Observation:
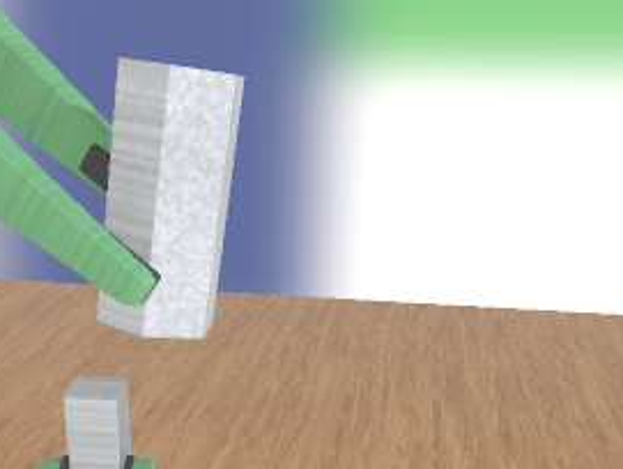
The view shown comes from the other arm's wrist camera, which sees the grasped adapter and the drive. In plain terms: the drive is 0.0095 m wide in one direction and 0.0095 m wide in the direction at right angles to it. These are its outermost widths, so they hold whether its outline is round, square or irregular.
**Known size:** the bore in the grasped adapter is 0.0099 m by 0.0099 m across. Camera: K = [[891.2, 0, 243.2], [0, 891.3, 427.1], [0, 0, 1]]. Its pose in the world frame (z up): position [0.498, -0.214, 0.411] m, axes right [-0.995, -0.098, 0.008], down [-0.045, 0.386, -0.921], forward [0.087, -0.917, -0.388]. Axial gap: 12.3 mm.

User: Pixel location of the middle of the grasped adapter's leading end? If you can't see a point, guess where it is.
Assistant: (156, 323)

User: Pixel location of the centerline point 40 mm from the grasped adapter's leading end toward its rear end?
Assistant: (183, 71)

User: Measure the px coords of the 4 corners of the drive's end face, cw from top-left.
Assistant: (76, 376), (128, 378), (116, 400), (62, 397)

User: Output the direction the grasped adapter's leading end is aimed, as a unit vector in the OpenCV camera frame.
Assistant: [-0.14, 0.93, 0.35]

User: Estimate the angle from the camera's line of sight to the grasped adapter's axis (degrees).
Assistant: 75.2 degrees

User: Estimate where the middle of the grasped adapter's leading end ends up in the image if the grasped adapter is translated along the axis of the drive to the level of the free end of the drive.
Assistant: (158, 390)

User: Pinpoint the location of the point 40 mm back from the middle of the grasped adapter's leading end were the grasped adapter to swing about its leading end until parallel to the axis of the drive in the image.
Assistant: (146, 69)

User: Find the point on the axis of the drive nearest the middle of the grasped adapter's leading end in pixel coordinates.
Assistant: (91, 321)

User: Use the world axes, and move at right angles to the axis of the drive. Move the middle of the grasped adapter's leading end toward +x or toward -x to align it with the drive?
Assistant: +x

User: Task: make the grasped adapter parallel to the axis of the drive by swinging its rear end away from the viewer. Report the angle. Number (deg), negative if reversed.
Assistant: -4.4

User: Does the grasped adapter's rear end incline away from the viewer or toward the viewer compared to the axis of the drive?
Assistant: Away

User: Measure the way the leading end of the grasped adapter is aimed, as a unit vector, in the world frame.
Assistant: [0.13, 0.05, -0.99]

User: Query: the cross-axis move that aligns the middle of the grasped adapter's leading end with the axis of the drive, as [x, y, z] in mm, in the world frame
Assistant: [11.1, 0.2, 0.0]

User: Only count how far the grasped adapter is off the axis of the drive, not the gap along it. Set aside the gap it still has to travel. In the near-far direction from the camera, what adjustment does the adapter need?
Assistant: Move it farther from the camera.

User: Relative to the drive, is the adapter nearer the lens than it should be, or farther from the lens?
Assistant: Nearer

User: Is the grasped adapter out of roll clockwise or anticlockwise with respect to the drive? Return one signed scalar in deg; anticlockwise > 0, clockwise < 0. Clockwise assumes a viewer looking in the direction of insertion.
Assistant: -31.8

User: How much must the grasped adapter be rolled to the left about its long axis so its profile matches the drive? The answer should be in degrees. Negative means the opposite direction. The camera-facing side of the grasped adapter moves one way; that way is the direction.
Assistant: -31.8

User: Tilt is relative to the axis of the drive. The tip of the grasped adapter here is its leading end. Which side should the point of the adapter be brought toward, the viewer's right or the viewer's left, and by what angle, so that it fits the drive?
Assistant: The viewer's right, 8.2°

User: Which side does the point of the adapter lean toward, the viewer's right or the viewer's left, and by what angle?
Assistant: The viewer's left, 8.2°
